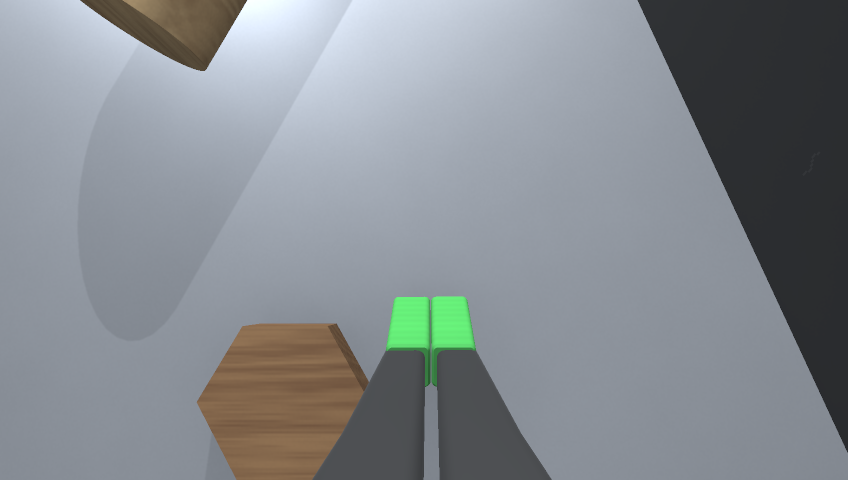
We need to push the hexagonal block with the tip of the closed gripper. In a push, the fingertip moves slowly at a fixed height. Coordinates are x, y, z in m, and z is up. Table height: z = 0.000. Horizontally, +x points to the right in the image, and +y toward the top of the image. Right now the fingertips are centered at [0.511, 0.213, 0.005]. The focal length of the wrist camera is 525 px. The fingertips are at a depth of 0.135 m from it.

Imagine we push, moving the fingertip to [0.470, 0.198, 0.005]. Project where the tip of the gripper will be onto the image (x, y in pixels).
[272, 371]

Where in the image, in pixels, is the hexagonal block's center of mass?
[289, 397]

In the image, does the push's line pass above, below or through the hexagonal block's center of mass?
Above it

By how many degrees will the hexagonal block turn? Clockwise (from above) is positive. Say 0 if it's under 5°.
-26

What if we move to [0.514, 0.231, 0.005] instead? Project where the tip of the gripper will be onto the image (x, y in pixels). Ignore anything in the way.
[442, 244]

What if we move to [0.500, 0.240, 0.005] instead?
[388, 208]
